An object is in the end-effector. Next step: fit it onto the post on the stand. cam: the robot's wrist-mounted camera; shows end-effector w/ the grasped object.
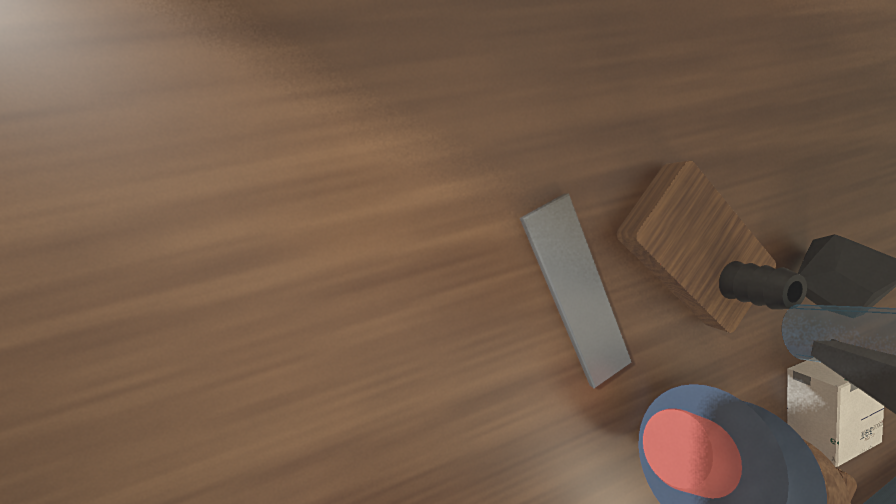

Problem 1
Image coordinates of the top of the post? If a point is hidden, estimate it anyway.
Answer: (795, 291)

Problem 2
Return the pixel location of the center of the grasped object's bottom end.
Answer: (800, 331)

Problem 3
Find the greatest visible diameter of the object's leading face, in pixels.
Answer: 55 px

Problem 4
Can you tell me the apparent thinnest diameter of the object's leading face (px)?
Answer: 38 px

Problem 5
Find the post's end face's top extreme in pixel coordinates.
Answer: (800, 274)

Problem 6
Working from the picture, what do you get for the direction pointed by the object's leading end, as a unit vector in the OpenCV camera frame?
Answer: [-0.26, 0.10, 0.96]

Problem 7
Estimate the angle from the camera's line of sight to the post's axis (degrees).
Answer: 63 degrees

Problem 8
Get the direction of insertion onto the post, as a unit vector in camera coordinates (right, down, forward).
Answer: [-0.28, -0.13, 0.95]

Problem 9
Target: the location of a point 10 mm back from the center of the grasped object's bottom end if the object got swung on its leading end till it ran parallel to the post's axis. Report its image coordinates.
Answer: (843, 343)

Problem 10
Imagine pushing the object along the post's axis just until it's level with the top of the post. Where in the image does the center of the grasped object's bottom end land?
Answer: (788, 328)

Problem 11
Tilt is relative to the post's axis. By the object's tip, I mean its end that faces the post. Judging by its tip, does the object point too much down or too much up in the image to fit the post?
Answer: down

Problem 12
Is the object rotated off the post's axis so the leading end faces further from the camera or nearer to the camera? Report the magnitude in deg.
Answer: further, 4 degrees

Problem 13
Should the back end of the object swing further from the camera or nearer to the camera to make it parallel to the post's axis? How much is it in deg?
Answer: further, 4 degrees
